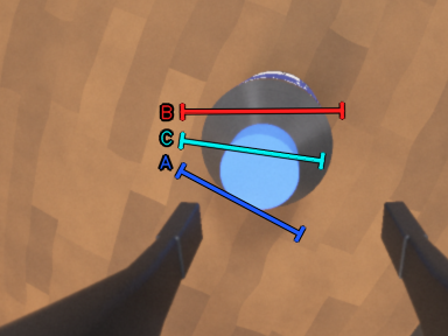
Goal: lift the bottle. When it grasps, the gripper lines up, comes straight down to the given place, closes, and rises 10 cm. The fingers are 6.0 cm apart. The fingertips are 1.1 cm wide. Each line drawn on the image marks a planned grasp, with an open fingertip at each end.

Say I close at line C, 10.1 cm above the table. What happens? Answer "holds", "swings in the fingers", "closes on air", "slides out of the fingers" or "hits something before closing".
holds
